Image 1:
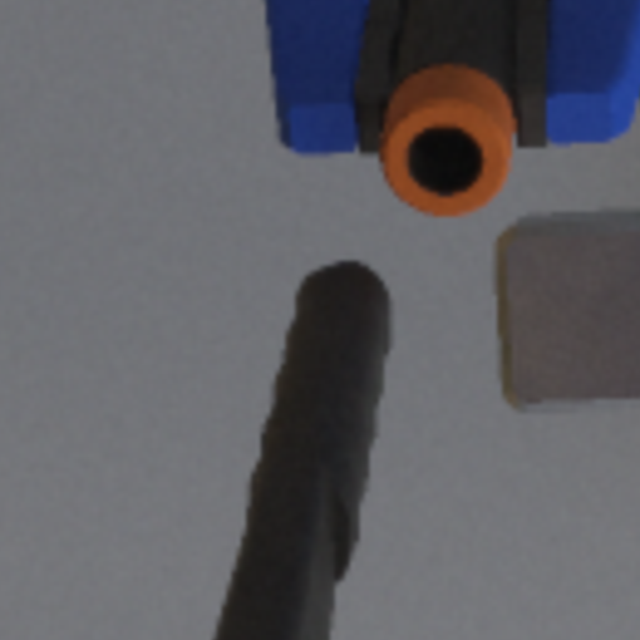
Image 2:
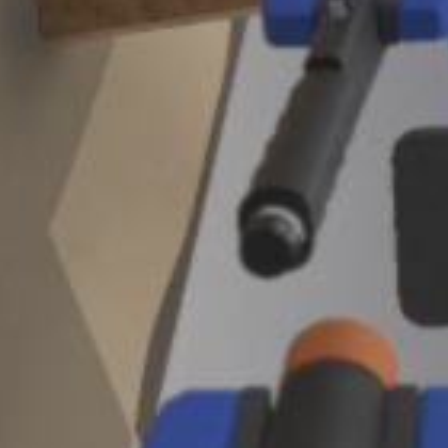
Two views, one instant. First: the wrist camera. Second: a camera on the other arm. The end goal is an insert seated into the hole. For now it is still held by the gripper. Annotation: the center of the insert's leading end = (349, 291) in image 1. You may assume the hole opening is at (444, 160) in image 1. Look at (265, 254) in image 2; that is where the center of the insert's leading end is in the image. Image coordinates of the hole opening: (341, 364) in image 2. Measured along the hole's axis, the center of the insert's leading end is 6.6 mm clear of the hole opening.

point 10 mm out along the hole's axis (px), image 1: (434, 228)
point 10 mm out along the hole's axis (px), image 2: (353, 298)
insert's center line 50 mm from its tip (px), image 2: (344, 57)
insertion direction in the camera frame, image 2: [0.00, 0.38, -0.92]
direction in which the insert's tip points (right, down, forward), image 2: [-0.02, 0.29, -0.96]
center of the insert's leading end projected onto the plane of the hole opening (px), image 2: (254, 296)
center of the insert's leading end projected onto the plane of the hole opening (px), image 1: (358, 245)
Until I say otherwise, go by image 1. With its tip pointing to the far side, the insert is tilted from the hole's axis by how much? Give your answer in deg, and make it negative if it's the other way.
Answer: 5.6
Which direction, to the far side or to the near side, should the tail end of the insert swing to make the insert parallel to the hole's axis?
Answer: far side
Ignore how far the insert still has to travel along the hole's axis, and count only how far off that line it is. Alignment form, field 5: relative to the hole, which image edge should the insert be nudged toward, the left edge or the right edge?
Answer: Right edge
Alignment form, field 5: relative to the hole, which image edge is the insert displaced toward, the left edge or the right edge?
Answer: Left edge
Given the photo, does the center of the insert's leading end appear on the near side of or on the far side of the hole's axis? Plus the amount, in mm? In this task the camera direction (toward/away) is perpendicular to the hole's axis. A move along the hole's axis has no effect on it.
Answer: far side, 7 mm
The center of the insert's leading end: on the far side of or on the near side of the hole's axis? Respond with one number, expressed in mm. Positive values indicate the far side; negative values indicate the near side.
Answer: 7
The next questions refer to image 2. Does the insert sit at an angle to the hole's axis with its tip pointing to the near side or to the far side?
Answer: near side
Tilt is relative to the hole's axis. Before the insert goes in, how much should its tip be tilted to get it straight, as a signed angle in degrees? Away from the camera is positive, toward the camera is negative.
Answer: +5.0°
